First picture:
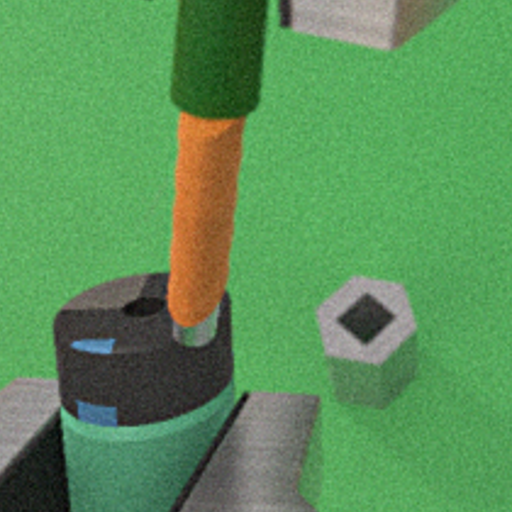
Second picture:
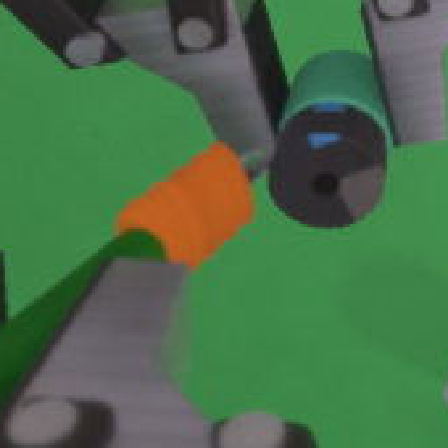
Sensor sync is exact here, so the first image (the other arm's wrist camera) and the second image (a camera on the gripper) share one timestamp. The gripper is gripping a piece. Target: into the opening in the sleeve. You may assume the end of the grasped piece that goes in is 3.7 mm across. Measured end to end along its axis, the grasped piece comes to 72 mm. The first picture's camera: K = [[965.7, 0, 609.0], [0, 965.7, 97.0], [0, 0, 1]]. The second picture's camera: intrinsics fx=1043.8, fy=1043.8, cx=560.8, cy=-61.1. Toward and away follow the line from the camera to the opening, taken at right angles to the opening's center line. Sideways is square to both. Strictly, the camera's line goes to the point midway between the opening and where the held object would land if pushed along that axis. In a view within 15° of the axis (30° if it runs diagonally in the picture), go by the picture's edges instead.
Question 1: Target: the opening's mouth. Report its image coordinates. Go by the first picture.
(144, 306)
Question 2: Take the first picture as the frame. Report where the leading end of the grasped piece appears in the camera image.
(194, 331)
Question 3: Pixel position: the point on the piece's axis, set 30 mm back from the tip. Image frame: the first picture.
(218, 63)
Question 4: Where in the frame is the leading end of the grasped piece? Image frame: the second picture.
(257, 162)
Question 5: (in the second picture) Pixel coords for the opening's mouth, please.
(325, 184)
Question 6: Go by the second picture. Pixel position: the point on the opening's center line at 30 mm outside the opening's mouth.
(293, 355)
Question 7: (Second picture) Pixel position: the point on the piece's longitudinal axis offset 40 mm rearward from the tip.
(62, 318)
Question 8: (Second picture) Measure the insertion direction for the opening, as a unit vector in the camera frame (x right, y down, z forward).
[-0.09, -0.41, 0.91]
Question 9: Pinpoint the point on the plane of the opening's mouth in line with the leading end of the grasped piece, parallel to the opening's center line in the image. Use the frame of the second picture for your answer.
(259, 156)
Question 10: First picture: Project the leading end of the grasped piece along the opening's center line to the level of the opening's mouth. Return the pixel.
(195, 344)
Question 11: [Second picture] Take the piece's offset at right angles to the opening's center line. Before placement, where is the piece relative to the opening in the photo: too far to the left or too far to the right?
It's too far to the left.
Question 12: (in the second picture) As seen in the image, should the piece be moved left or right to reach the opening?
Right
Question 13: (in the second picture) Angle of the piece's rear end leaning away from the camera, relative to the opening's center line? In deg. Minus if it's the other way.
-10
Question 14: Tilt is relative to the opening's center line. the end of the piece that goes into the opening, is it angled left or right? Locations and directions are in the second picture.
right
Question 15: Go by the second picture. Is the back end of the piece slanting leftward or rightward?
It slants leftward.
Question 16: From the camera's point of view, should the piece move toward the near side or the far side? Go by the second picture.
Toward the far side.
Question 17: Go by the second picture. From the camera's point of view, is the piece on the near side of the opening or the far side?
The near side.
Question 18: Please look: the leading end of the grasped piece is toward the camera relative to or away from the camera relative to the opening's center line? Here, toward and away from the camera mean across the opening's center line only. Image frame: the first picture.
toward
